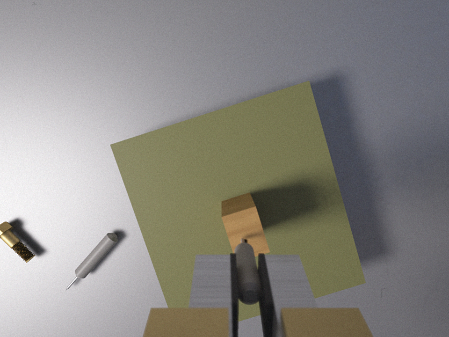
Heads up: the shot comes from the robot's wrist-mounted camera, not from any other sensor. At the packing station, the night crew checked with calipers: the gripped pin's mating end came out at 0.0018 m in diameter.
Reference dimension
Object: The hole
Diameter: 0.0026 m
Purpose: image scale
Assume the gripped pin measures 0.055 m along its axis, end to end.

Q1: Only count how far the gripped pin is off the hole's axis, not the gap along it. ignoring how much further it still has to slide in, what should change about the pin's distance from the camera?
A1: make it farther
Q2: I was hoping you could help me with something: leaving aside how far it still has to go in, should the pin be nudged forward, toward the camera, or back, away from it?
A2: back
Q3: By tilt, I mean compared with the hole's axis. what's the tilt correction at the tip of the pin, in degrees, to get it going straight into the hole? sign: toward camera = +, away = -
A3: -4°
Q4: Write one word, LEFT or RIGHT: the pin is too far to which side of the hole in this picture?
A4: LEFT
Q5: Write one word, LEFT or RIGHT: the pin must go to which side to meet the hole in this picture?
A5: RIGHT
